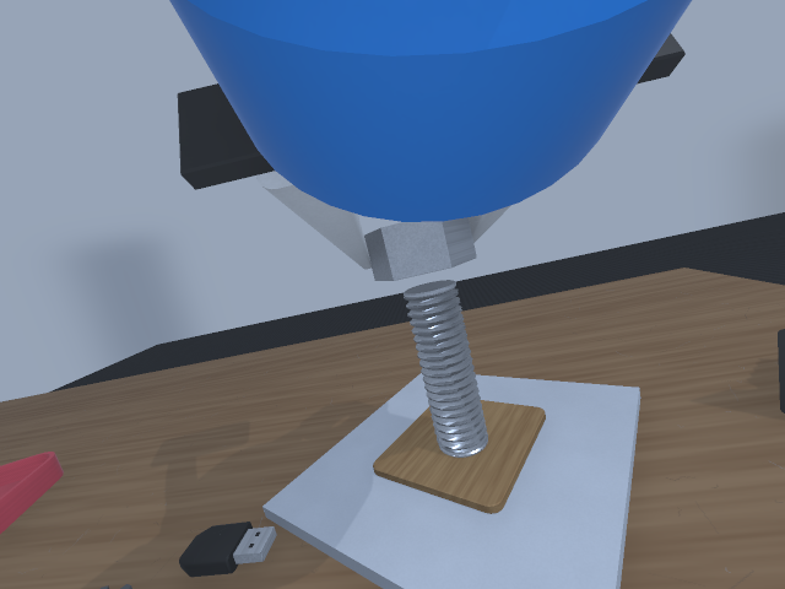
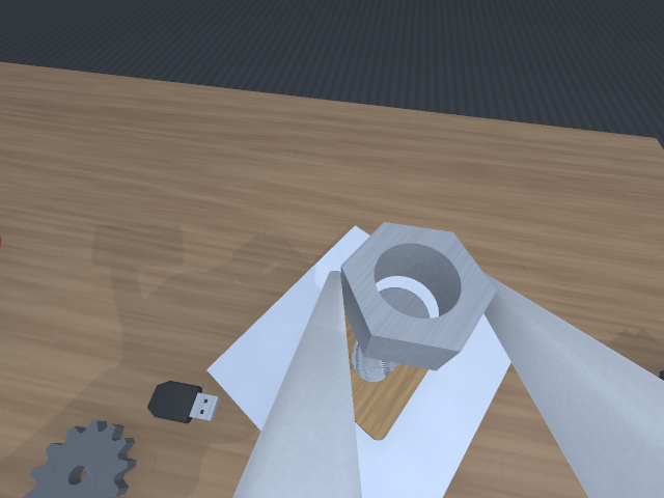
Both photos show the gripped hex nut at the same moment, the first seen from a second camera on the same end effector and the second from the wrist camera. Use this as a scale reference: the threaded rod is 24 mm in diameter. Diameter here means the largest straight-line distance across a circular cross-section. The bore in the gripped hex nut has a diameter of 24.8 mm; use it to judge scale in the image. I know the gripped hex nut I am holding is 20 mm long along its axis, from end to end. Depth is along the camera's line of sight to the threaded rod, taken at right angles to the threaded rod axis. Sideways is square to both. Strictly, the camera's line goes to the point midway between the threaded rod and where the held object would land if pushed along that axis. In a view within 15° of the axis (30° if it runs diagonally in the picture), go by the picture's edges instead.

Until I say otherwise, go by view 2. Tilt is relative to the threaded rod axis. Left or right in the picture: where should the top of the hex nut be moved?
Right

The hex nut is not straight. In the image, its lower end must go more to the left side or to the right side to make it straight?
left

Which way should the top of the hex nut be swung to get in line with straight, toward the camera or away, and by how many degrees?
Toward the camera, 2°
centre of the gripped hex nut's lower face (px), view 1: (424, 270)
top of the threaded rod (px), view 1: (429, 286)
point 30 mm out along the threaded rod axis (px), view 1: (414, 216)
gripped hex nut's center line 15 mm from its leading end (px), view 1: (416, 235)
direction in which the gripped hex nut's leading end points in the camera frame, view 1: [0.24, 0.96, 0.13]
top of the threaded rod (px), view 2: (398, 315)
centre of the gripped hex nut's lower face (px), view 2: (402, 307)
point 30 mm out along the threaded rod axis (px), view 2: (421, 277)
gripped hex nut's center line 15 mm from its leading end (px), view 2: (412, 286)
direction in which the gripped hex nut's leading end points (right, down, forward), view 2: [-0.01, 0.57, 0.82]
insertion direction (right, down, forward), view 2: [-0.01, 0.53, 0.85]
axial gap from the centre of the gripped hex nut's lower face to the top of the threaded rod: 7.4 mm
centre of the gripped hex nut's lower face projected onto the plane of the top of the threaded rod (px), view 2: (397, 314)
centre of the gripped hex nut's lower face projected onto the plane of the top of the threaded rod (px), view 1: (428, 286)

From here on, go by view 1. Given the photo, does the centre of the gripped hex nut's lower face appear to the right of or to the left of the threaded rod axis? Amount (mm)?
0.4 mm left
